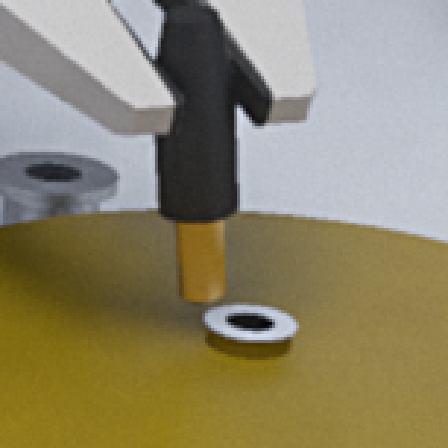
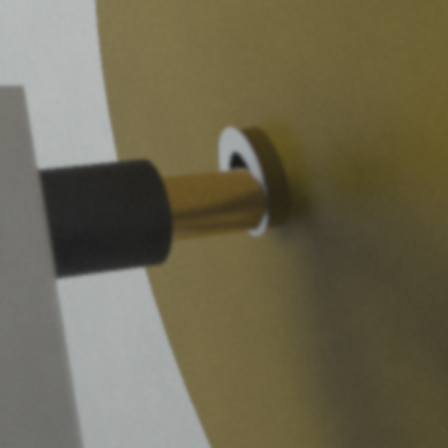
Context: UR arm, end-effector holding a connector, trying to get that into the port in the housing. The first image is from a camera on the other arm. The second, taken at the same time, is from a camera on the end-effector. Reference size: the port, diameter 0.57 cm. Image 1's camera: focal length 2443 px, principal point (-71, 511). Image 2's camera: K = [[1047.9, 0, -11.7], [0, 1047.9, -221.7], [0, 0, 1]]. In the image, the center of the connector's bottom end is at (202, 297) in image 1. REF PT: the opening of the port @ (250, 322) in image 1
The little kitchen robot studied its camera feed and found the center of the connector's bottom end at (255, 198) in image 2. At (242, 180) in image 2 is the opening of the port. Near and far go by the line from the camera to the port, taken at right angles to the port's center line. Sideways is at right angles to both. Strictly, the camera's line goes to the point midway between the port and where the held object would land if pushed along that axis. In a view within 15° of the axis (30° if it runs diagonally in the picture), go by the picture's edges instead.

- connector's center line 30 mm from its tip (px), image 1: (192, 43)
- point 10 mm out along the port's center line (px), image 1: (259, 238)
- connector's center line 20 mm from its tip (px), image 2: (57, 221)
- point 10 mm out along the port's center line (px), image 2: (149, 200)
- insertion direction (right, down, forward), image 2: [0.97, -0.11, 0.22]
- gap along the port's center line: 1.6 mm
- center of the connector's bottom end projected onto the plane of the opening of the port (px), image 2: (270, 195)
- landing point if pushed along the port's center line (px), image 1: (201, 310)

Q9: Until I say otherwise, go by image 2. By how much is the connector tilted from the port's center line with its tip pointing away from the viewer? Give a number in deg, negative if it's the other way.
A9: 7

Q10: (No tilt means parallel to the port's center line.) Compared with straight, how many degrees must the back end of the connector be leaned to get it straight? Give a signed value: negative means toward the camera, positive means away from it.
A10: +7°

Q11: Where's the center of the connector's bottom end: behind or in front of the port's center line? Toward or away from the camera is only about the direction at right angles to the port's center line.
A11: in front

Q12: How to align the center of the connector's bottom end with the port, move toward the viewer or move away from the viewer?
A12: away
